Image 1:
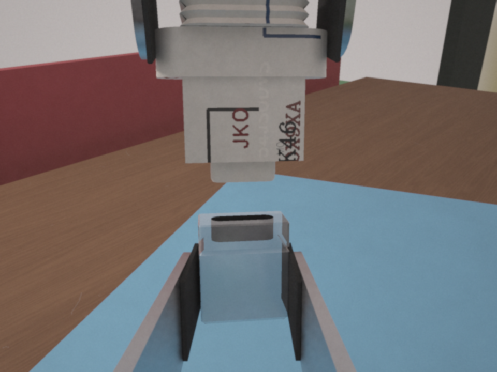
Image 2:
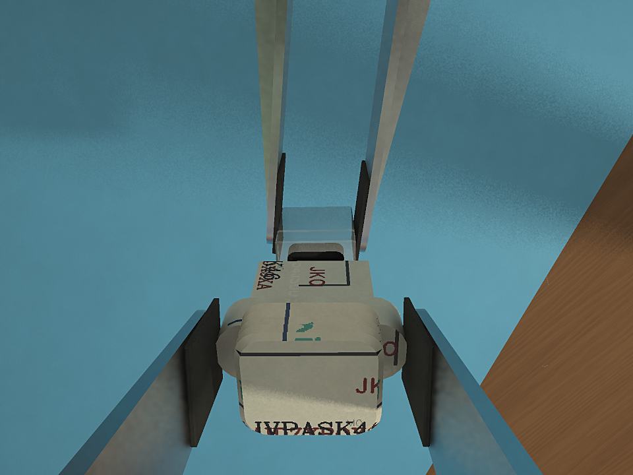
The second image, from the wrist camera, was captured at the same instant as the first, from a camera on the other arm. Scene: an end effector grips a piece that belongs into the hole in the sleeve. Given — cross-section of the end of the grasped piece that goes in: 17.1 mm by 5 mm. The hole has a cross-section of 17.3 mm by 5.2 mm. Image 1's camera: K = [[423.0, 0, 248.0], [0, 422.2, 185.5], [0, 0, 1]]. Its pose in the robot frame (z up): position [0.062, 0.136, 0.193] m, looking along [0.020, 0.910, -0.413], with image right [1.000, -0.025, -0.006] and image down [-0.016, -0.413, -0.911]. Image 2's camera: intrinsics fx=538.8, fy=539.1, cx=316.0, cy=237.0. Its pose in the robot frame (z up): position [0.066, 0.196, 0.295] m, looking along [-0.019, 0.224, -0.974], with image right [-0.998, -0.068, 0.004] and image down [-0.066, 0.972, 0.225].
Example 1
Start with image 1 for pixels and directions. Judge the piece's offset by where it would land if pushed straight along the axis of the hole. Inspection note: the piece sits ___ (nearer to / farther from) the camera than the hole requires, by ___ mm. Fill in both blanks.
Nearer to, 2 mm
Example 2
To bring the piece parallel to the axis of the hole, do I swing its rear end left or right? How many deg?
0.0 deg
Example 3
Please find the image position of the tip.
(243, 180)
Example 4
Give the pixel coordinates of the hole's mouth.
(242, 217)
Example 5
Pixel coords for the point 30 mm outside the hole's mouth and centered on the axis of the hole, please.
(241, 107)
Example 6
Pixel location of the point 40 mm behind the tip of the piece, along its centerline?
(241, 21)
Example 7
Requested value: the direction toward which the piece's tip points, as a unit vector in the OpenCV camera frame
[0.01, 0.98, 0.21]
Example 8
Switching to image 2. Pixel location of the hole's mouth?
(315, 259)
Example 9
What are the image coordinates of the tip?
(314, 271)
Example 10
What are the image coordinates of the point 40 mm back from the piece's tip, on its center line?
(310, 360)
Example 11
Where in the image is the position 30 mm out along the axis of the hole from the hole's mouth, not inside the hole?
(313, 314)
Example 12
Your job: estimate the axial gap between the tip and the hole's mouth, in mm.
11 mm
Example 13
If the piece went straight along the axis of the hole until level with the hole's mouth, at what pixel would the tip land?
(315, 253)
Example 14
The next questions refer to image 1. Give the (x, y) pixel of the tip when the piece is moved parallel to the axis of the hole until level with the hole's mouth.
(243, 219)
